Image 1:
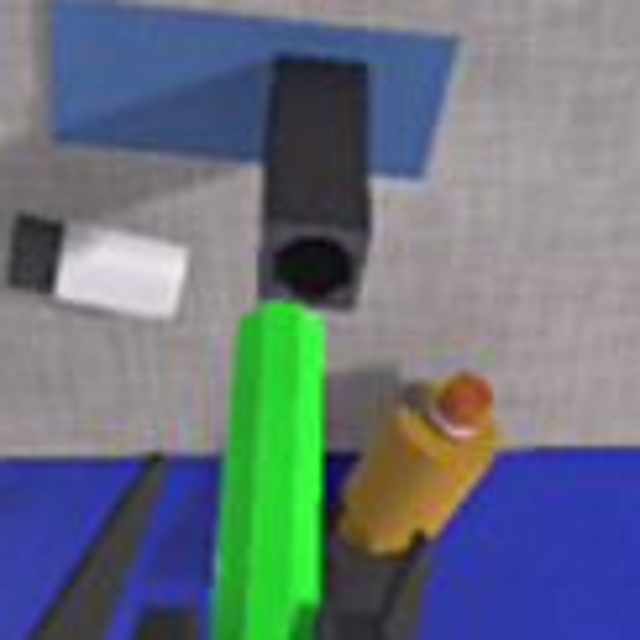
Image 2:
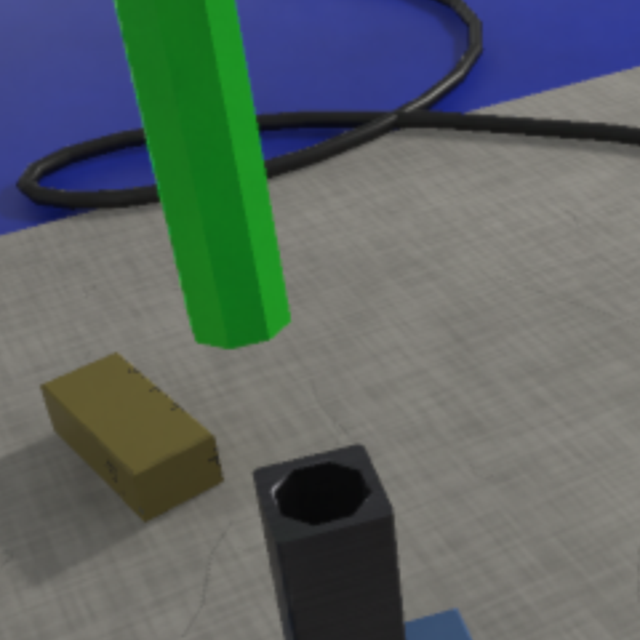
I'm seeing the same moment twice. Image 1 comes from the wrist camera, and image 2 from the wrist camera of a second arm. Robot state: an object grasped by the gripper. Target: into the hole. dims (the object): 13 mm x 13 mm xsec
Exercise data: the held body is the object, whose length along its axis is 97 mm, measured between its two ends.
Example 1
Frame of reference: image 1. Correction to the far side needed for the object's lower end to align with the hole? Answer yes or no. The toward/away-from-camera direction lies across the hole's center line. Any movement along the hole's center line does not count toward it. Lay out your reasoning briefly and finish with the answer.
Image 1: tip at (277, 336), hole at (312, 269)
Image 2: tip at (240, 322), hole at (321, 491)
Let g be the gap along the axis, d the offset away from image 1's camera, and s the offset to the right in image 1
s ≈ -5.3 mm
In image 1 it looks 9.9 mm out along the axis: 0.65 g + 0.76 d + 0.01 s = 9.9
In image 2 it looks 24.2 mm out along the axis: 0.76 g - 0.62 d + 0.18 s = 24.2
Solving: g = 25.8 mm, d = -9.0 mm
=> yes

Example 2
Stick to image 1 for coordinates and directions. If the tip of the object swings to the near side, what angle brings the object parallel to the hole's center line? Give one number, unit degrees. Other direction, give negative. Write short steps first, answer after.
If it were straight, the object would be seen about 43° from end-on
It's seen about 40° from end-on
Its back end leans 43 - 40 = 3° to the near side, so its tip points to the far side
=> 3

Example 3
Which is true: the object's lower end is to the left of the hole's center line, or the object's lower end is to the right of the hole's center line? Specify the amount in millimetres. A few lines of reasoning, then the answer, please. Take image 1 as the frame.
Tip at (277, 336), hole at (312, 269)
Gap along the axis ≈ 25.8 mm
Pushed straight in, it lands at (281, 226)
Its miss has a component of 32.1 px left
Scale that way ≈ 6.03 px/mm
Offset = 32.1 / 6.03 = 5.3 mm
=> 5.3 mm left

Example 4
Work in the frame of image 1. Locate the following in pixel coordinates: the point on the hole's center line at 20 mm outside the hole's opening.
(310, 352)

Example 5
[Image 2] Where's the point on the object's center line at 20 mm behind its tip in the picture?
(212, 184)

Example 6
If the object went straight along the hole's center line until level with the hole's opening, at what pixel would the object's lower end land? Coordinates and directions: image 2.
(266, 468)
